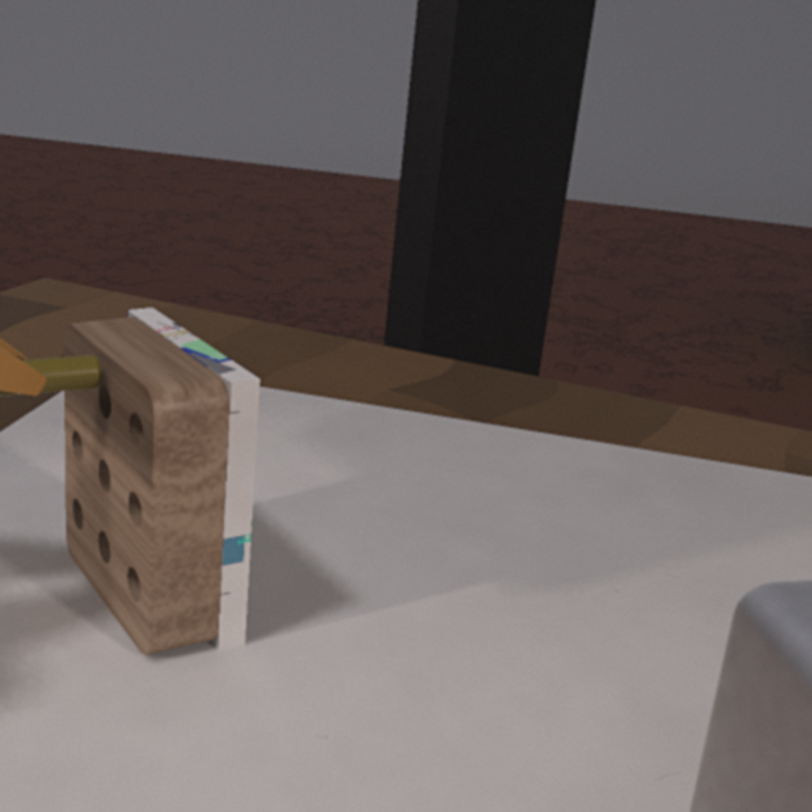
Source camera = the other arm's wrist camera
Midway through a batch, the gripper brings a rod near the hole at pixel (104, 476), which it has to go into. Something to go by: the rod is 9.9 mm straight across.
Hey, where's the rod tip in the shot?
(98, 371)
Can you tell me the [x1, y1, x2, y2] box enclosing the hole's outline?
[98, 459, 110, 493]
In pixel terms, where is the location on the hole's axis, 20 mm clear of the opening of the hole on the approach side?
(42, 485)
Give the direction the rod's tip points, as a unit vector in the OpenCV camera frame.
[0.97, -0.09, 0.24]
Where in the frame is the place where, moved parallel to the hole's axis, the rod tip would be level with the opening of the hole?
(105, 370)
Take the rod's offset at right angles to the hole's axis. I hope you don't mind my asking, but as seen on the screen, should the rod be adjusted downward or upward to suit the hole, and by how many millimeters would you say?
Downward, 31.7 mm
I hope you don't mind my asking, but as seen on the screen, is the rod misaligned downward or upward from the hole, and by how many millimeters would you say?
Upward, 31.7 mm
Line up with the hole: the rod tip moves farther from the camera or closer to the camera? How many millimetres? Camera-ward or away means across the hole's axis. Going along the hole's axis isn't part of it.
Farther, 14.5 mm
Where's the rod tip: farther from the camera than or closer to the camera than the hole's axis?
Closer
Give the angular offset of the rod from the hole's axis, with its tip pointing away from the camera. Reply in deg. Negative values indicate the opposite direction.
-7
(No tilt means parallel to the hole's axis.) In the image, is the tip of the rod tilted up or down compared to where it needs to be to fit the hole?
down
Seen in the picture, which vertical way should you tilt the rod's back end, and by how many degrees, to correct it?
Down, 3°
